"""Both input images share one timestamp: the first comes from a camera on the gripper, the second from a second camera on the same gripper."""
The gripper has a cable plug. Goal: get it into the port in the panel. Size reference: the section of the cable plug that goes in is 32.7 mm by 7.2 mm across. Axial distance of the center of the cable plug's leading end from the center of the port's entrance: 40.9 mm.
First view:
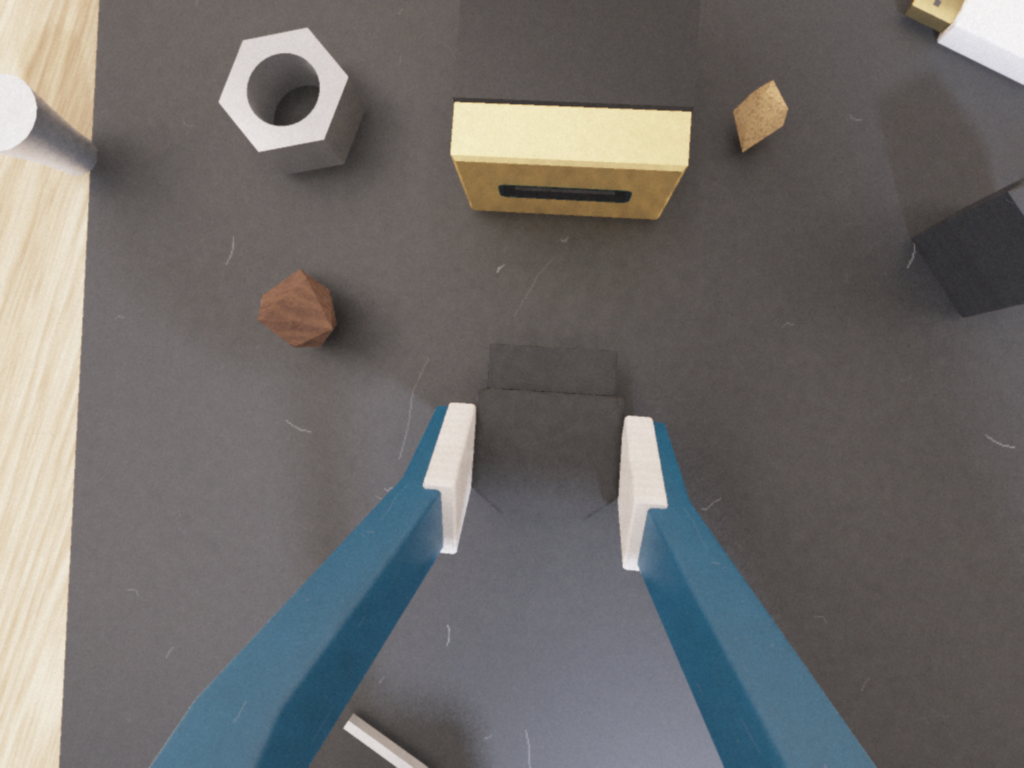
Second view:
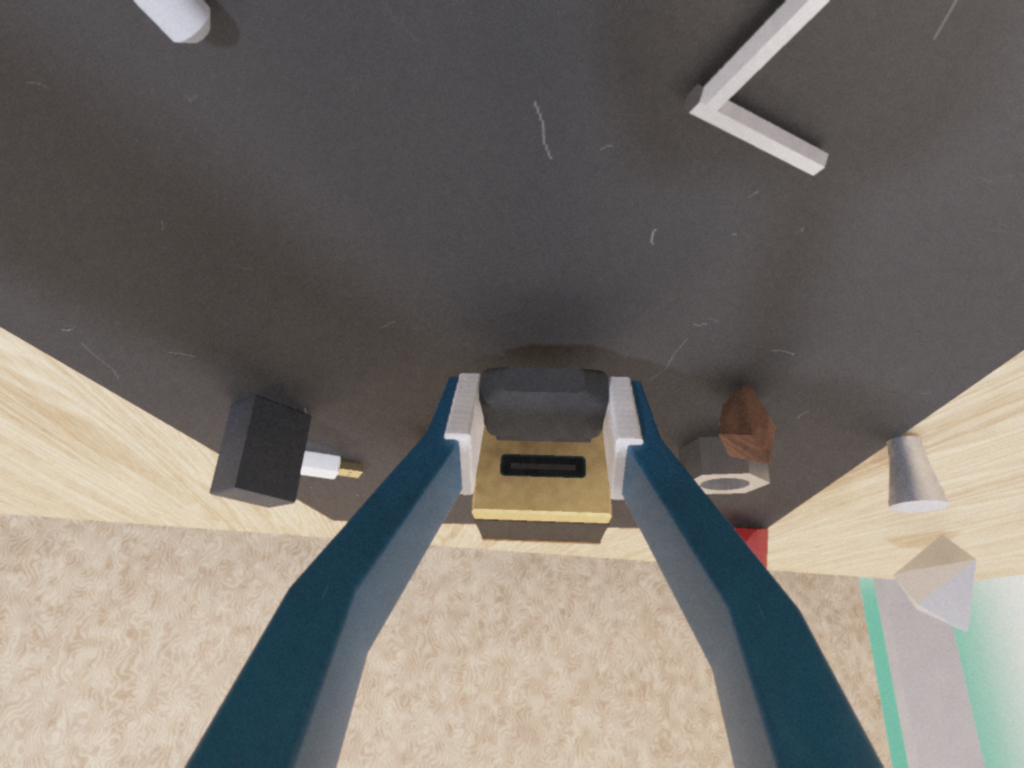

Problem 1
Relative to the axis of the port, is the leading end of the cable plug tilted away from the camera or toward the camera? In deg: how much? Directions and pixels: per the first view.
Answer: 0 degrees
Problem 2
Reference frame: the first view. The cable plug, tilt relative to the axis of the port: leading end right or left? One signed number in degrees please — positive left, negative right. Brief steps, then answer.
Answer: Leading end at (553, 348)
30 mm back along its center line: (546, 463)
If it were straight, that would be at (545, 463)
The difference has a component of 0.7 px right
At about 3.88 px/mm, that's 0.7 / 3.88 = 0.2 mm
Its rear end leans asin(0.2 / 30) = 0° that way
Final answer: 0
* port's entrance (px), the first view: (564, 193)
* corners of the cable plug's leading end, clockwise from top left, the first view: (489, 343), (618, 350), (615, 353), (492, 346)
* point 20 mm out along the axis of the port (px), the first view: (559, 269)
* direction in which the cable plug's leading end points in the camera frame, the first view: [0.07, -1.00, 0.04]
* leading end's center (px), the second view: (543, 431)
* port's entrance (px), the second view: (543, 465)
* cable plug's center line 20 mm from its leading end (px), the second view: (543, 410)
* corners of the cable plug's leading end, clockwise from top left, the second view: (496, 420), (591, 423), (591, 443), (495, 440)
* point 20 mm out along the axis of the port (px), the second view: (543, 450)
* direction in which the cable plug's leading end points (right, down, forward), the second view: [0.05, 0.41, 0.91]
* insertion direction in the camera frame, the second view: [0.04, 0.41, 0.91]
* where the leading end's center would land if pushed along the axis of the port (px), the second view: (543, 465)
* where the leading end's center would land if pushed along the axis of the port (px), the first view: (564, 193)
